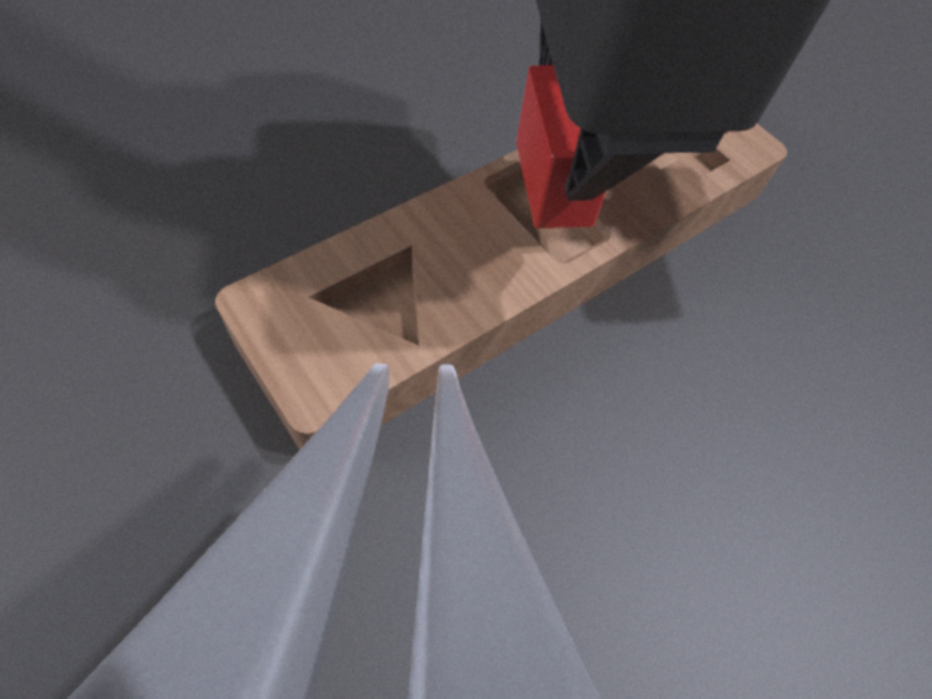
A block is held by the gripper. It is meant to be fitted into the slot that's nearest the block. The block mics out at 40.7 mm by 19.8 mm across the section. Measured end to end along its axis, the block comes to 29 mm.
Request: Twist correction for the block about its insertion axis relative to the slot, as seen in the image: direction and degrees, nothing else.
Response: counterclockwise 29°

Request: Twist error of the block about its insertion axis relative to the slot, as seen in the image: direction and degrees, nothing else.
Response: clockwise 29°

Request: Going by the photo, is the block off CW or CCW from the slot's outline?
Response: It's off 29° CW.
